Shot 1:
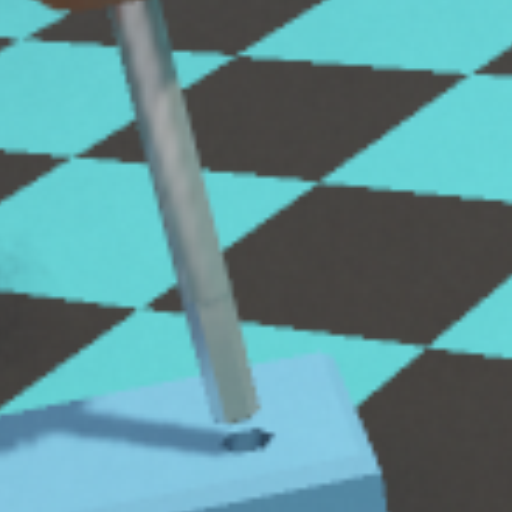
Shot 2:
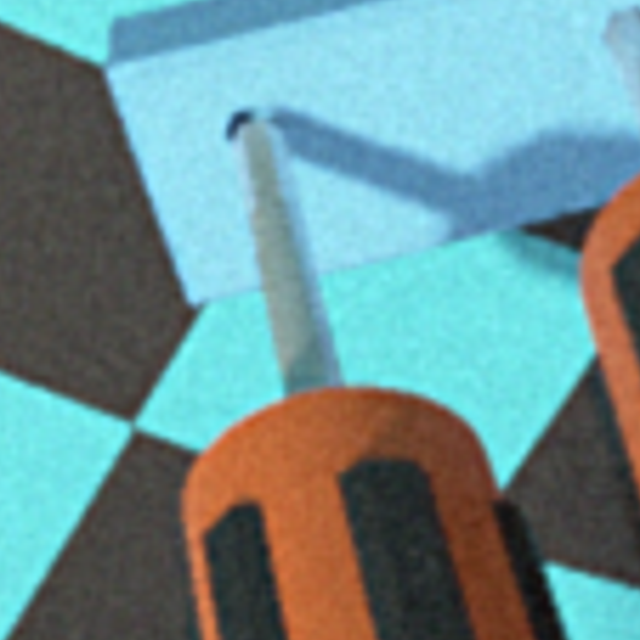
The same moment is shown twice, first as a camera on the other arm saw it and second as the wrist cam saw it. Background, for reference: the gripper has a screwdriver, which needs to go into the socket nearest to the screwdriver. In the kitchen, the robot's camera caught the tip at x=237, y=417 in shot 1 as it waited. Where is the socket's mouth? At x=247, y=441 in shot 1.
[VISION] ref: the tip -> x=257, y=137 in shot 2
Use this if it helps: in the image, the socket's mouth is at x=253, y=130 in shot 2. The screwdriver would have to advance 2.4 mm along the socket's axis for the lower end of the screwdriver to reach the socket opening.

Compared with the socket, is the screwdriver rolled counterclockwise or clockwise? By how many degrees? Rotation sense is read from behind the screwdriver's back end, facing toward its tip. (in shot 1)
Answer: Unclear from this view: probably between 14 degrees clockwise and 16 degrees counterclockwise. I'd look again from closer, or from another side.

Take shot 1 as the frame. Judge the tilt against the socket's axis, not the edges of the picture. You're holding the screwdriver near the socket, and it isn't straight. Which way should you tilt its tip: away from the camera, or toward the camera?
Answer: away

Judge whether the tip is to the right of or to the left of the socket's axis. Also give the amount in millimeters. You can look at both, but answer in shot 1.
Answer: 0 mm

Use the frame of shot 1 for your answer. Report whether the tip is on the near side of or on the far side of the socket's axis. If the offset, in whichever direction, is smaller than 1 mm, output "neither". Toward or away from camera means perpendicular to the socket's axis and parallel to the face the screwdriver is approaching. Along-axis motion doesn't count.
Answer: neither

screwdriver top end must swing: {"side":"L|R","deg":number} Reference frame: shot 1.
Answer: {"side":"R","deg":4}
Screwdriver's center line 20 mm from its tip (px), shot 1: x=174, y=169
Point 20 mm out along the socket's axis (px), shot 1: x=206, y=201
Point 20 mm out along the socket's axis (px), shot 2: x=259, y=274
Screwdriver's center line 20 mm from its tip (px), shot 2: x=296, y=312
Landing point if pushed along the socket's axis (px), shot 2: x=257, y=121
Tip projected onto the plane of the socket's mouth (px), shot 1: x=241, y=445
